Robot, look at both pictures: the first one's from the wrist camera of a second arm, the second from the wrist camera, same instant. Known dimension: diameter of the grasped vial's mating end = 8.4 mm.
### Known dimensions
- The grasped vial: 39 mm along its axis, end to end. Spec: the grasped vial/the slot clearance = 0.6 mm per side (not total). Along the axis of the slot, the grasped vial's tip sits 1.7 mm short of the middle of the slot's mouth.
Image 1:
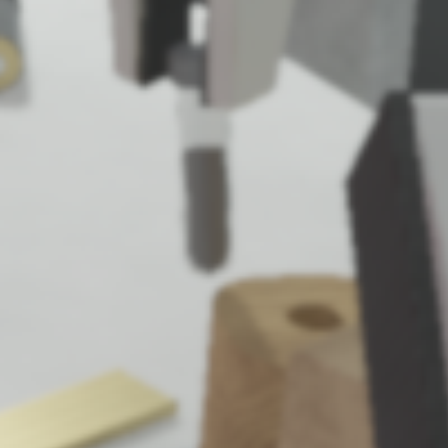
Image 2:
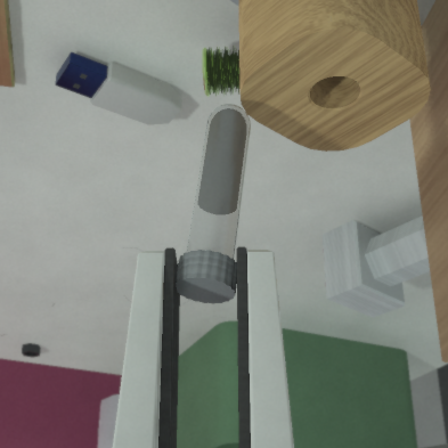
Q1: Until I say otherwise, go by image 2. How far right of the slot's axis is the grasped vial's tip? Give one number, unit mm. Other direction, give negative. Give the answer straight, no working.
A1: -20.0
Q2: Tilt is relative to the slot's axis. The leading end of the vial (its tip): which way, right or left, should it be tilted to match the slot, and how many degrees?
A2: Left, 7°
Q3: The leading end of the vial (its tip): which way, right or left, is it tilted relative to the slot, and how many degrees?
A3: Right, 7°
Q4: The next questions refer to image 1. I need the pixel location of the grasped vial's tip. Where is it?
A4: (209, 275)
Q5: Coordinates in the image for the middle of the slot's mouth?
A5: (316, 316)
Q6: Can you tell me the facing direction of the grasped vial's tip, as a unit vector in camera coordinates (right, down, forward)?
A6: [0.09, 0.95, 0.31]
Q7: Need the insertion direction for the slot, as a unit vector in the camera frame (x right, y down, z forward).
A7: [0.00, 0.92, 0.39]
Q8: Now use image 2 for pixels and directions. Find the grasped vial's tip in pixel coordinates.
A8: (231, 108)
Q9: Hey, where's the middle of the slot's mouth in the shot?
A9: (335, 94)
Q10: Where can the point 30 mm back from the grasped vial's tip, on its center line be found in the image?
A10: (211, 246)
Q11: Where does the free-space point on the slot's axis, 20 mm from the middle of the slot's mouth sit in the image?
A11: (342, 183)
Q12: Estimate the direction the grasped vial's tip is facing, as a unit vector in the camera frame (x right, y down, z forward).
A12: [0.11, -0.90, 0.43]
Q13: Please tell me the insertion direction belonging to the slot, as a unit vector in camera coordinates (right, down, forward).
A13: [-0.01, -0.90, 0.44]
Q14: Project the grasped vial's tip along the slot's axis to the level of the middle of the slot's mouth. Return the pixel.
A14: (231, 101)
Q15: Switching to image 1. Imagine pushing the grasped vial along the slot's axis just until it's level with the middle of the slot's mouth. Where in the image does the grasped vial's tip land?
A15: (208, 284)
